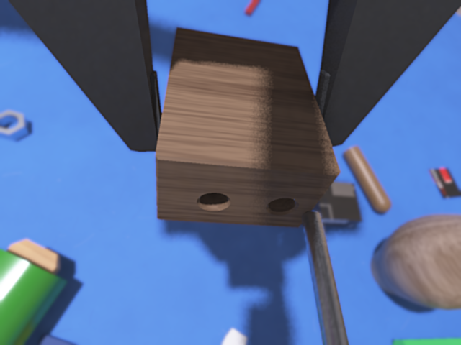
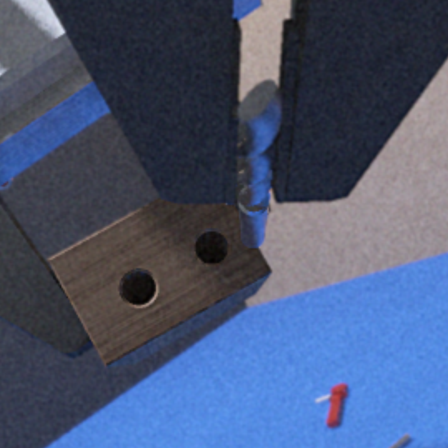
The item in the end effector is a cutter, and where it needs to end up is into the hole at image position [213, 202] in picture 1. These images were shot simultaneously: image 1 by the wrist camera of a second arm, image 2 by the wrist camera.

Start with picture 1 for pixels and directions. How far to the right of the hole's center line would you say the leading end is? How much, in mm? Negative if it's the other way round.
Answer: 20.7
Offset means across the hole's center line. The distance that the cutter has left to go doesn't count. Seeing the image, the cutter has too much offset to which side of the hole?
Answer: The right
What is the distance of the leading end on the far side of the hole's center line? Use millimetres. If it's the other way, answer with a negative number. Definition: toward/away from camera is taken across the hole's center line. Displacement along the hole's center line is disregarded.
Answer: 9.4
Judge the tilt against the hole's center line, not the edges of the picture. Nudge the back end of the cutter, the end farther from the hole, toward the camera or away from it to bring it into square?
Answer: Away from it
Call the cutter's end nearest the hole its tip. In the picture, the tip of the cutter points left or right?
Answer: right
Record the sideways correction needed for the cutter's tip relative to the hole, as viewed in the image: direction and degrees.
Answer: Left, 2°
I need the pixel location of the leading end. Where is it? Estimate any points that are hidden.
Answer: x=310, y=214
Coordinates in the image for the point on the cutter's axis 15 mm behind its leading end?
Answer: x=323, y=280
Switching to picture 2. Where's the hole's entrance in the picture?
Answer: x=138, y=288
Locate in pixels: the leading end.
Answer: x=252, y=236
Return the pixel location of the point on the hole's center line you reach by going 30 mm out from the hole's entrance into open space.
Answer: x=115, y=266
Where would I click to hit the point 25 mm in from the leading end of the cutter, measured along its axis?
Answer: x=253, y=207
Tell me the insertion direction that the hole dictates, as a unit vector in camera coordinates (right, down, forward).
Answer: [-0.03, 0.13, 0.99]
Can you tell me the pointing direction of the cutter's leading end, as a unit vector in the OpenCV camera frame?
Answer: [0.03, 0.12, 0.99]
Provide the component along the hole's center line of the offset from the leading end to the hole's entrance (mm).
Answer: 0.3
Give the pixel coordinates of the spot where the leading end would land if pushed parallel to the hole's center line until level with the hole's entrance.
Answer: x=252, y=237
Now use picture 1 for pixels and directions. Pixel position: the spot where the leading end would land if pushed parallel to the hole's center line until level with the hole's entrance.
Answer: x=310, y=213
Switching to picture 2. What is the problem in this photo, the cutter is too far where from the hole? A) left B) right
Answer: B
